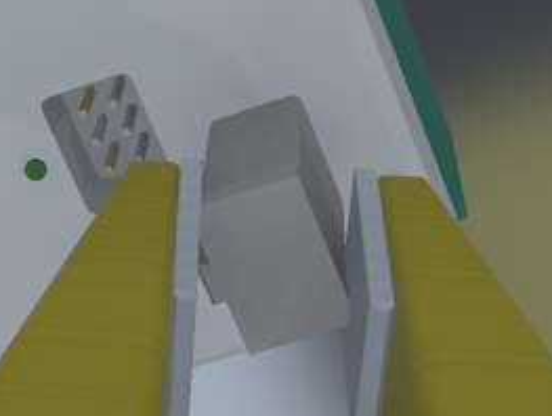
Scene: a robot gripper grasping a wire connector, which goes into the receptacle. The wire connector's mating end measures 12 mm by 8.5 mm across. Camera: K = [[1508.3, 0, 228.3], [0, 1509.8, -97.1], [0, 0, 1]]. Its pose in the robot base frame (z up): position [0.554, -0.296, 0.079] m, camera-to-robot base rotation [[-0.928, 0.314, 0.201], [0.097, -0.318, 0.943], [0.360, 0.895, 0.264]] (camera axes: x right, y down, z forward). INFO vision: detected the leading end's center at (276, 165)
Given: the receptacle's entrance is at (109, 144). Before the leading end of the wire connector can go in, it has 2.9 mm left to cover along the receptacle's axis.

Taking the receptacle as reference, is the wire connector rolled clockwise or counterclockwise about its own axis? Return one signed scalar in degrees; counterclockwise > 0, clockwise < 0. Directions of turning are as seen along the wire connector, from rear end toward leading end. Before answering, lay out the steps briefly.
Across its leading end, its midline runs from (231, 180) to (322, 150)
Matched to the receptacle, that would run from (231, 180) to (322, 150)
So it's rolled about 0°
So: 0
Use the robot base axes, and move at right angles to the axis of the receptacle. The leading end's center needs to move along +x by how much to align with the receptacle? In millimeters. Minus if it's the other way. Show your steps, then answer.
Move right ≈ -15.0 mm, along [-0.87, 0.04, 0.50]
Move farther from the camera ≈ 2.2 mm, along [0.50, -0.02, 0.87]
x: -15.0 × -0.87 + 2.2 × 0.5 = 14.2 mm
So: 14.2
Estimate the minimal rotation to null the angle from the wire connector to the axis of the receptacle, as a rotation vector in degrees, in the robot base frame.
[0, 0, 0]
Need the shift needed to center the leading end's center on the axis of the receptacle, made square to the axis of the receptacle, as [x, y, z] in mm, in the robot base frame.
[14.0, -0.7, -5.6]
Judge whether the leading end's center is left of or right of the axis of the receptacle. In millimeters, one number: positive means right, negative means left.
15.0
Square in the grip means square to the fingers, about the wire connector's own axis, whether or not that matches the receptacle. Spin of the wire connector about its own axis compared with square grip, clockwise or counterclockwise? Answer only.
Counterclockwise
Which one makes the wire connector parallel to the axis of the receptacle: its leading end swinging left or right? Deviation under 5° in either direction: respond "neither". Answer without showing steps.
neither
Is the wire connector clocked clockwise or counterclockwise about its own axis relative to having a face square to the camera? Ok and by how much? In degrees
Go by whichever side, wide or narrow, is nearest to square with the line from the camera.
Counterclockwise, 23°
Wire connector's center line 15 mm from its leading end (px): (273, 255)
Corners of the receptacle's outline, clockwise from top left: (37, 101), (128, 70), (179, 187), (90, 216)
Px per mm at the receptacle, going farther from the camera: 10.0
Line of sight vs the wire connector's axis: 27°
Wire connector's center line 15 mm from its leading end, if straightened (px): (272, 255)
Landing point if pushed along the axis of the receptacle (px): (277, 150)
